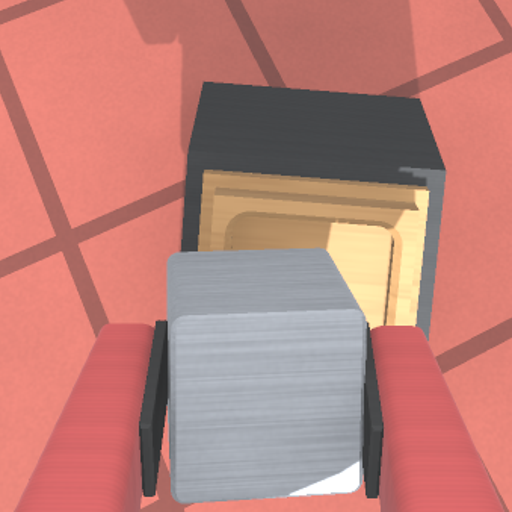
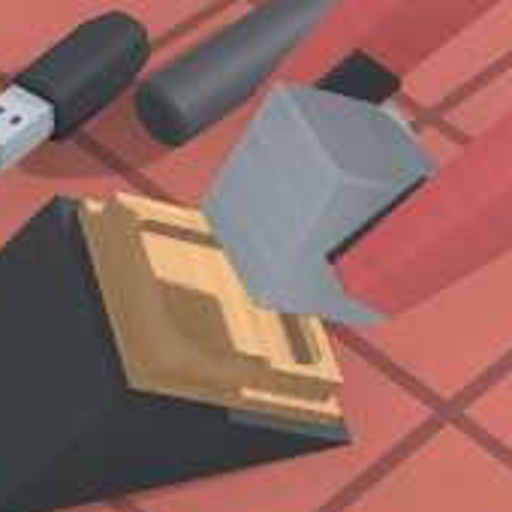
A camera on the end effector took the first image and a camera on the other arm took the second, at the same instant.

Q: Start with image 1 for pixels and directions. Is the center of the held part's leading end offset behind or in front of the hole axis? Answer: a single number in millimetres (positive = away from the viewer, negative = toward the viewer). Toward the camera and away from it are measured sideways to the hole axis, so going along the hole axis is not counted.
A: -1.7
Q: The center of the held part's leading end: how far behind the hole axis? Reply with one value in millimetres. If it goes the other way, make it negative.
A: -1.7
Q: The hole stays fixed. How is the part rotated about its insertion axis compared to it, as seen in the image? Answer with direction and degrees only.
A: counterclockwise 4 degrees
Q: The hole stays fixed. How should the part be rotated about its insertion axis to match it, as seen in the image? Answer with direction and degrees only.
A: clockwise 4 degrees
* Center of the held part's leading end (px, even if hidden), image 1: [248, 327]
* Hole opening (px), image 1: [308, 302]
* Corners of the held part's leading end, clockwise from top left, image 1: [171, 255], [325, 250], [322, 397], [171, 404]
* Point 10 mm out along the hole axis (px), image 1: [311, 329]
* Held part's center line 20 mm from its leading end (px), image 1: [266, 396]
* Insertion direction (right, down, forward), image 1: [0.00, -0.12, 0.99]
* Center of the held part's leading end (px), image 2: [288, 269]
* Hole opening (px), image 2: [229, 286]
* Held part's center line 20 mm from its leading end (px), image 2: [359, 157]
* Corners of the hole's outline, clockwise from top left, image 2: [138, 210], [275, 244], [320, 363], [178, 333]
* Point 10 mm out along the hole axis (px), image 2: [265, 239]
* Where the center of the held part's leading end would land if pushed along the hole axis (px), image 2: [240, 330]
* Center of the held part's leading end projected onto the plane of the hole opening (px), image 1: [250, 292]
